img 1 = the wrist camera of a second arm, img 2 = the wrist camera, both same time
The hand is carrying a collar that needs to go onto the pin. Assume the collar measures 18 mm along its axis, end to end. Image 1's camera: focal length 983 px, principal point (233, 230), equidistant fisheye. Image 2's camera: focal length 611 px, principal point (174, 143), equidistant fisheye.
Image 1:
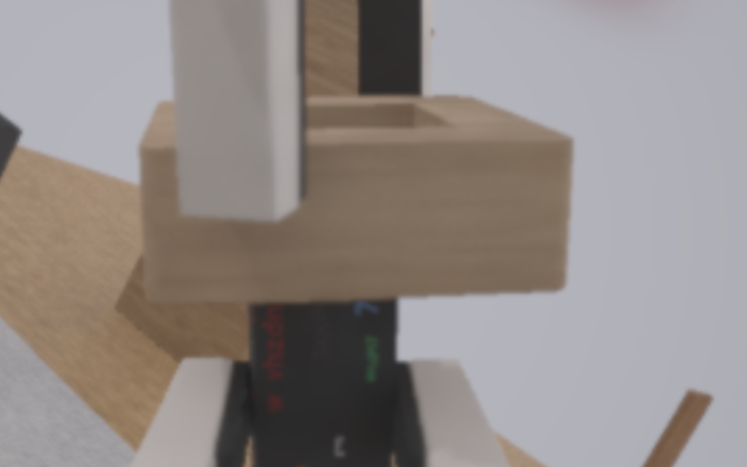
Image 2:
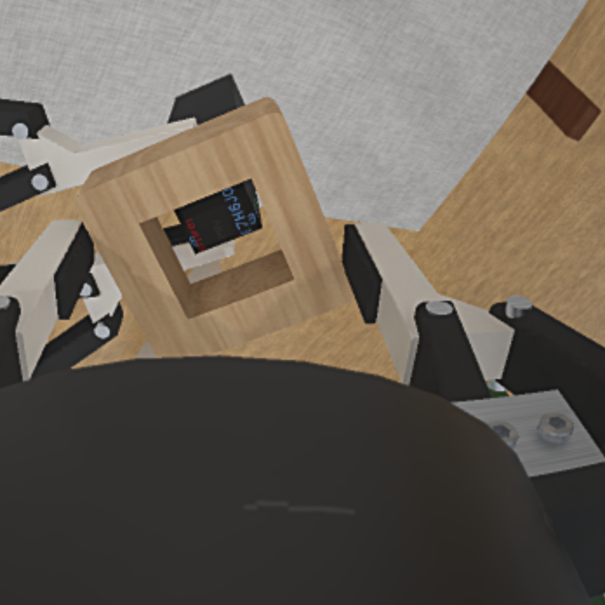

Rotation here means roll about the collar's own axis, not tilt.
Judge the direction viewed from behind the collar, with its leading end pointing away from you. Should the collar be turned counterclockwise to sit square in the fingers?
no
